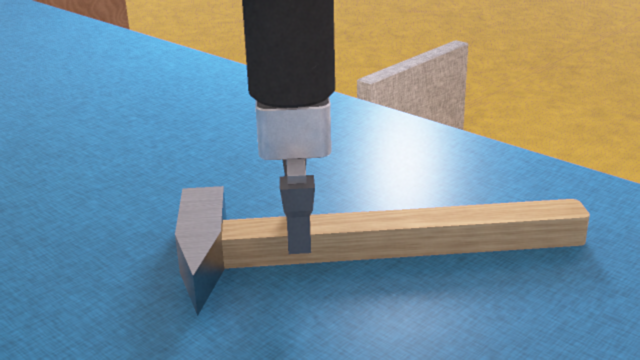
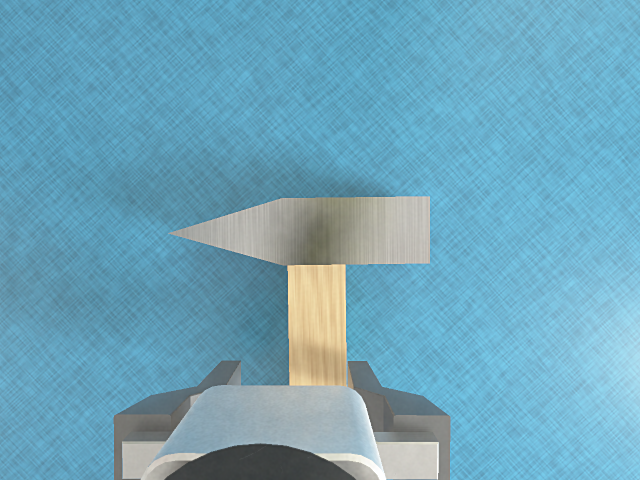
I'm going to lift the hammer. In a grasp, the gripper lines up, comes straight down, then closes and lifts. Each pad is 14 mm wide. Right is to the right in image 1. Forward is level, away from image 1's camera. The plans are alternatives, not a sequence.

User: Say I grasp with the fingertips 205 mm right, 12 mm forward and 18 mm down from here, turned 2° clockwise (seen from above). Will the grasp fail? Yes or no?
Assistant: Yes

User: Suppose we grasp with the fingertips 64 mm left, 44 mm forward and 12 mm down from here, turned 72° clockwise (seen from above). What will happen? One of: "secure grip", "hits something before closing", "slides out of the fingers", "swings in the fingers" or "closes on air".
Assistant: swings in the fingers

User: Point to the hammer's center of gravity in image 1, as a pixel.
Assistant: [227, 237]
